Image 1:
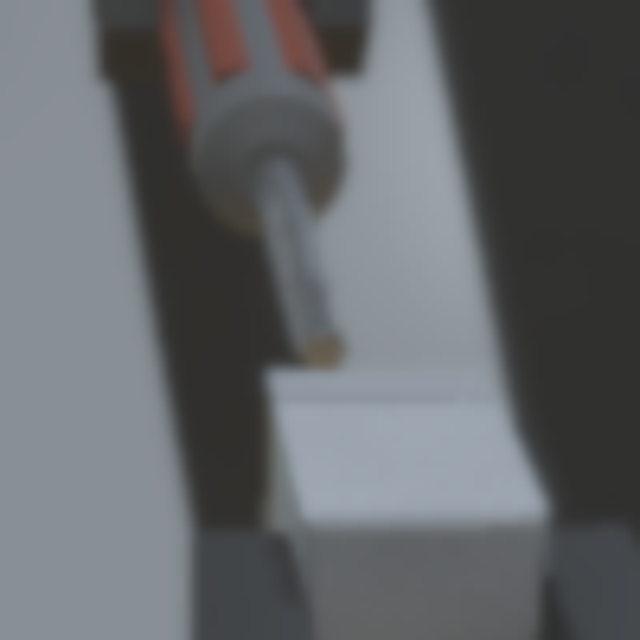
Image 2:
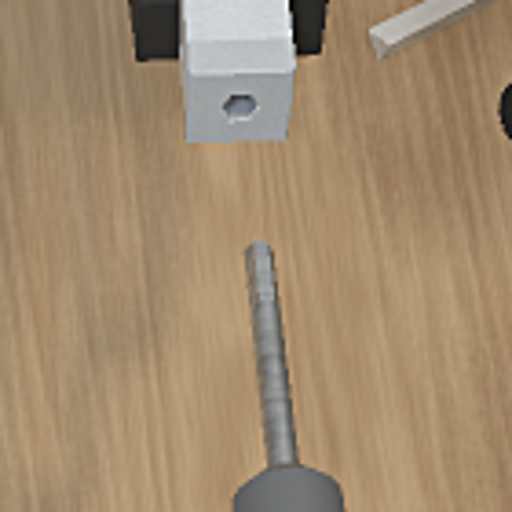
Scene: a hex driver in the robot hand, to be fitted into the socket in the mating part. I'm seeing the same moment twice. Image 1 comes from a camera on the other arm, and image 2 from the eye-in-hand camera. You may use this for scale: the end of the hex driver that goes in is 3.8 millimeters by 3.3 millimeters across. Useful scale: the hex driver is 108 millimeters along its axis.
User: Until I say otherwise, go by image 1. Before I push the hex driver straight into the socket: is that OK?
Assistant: No. Tilt the hex driver's rear end 3° away from the camera, pivoting on its tip. Twist it 5° counterclockwise, as seen from its rear end. Shift the hex driver 1.1 mm right and 0.7 mm towards the camera. Then guide it straight in.
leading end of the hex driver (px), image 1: (323, 352)
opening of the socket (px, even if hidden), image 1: (373, 462)
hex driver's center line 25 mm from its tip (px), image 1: (288, 226)
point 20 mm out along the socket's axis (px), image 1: (340, 354)
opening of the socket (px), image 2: (239, 108)
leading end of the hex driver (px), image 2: (258, 250)
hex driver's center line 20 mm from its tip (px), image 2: (272, 373)
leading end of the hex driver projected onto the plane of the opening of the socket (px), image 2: (245, 113)
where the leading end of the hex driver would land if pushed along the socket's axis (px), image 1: (360, 477)
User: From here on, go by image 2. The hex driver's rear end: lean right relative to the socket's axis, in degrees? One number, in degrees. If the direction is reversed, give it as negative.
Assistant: 1
